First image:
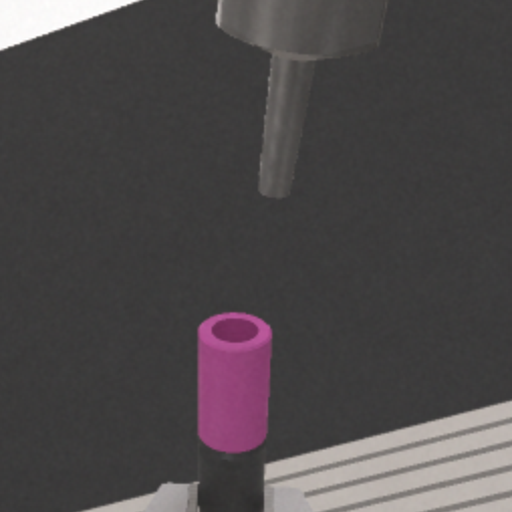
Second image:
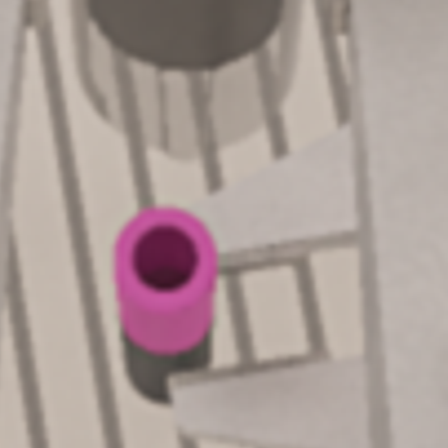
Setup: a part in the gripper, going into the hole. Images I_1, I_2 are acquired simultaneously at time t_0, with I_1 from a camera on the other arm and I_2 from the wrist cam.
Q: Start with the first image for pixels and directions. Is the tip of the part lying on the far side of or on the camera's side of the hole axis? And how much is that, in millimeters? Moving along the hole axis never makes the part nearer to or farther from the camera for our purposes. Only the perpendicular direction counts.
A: 3 mm to the camera's side
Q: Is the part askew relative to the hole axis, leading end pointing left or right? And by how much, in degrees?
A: 5.4° left
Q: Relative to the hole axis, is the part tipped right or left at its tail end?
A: right
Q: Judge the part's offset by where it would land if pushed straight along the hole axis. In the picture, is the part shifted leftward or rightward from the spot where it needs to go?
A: It's shifted rightward.
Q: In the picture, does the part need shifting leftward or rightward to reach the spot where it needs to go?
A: It needs shifting leftward.
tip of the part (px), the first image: (273, 191)
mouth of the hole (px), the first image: (235, 330)
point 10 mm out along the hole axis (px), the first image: (236, 275)
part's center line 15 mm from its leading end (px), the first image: (289, 87)
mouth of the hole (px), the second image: (164, 258)
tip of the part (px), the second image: (184, 141)
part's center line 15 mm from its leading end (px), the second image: (185, 79)
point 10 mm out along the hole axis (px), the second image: (164, 234)
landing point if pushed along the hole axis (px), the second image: (184, 209)
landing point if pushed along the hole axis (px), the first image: (266, 340)
